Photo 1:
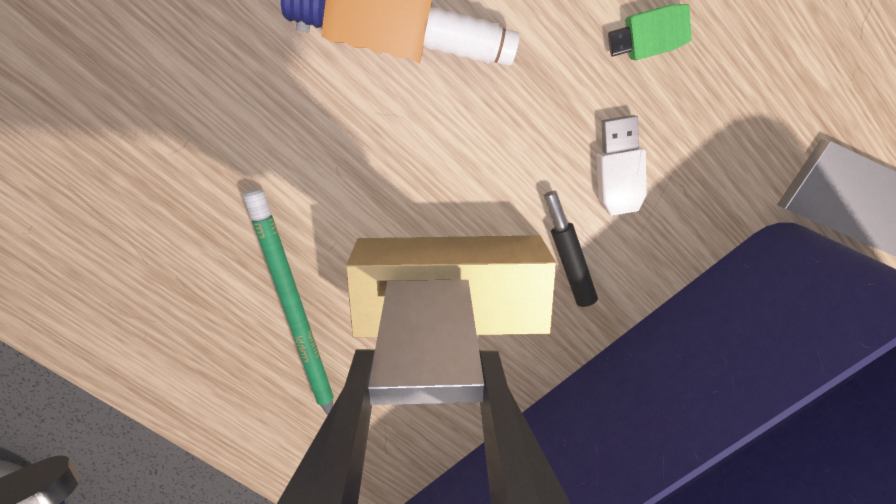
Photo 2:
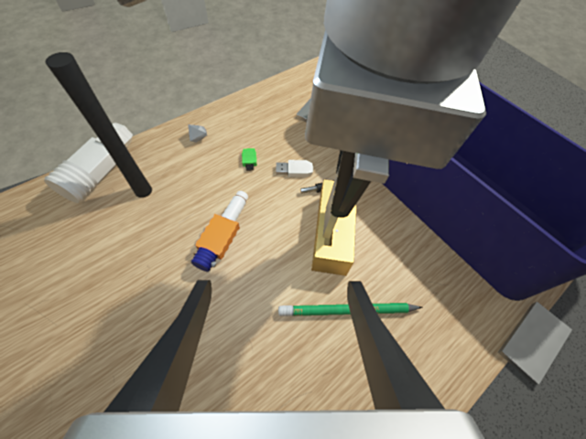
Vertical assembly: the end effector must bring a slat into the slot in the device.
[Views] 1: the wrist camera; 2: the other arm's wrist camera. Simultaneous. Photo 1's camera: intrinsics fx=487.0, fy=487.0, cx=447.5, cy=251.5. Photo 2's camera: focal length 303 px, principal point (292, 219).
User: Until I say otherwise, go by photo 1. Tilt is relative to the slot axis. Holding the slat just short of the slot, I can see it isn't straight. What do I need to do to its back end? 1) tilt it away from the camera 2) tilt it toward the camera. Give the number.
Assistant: 2

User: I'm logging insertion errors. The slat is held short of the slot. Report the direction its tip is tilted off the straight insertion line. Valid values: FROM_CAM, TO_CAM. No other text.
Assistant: TO_CAM

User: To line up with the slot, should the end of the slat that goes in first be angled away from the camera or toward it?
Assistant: away

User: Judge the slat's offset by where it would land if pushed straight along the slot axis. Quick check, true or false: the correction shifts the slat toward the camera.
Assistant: False

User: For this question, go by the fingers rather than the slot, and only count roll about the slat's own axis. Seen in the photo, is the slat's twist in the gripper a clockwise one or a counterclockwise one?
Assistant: It's a counterclockwise twist.

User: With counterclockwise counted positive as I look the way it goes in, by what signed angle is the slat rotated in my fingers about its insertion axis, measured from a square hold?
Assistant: 2°

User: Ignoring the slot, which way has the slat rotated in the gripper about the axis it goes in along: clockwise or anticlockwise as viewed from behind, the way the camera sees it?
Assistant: anticlockwise

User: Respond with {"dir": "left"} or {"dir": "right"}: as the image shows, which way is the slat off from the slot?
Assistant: {"dir": "right"}

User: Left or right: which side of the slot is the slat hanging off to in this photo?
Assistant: right

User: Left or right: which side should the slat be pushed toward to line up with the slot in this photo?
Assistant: left
